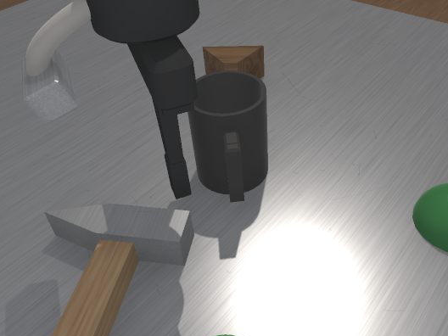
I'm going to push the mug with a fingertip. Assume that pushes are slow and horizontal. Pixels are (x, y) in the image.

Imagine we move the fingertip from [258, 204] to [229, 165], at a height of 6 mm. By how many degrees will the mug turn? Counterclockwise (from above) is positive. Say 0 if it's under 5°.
0
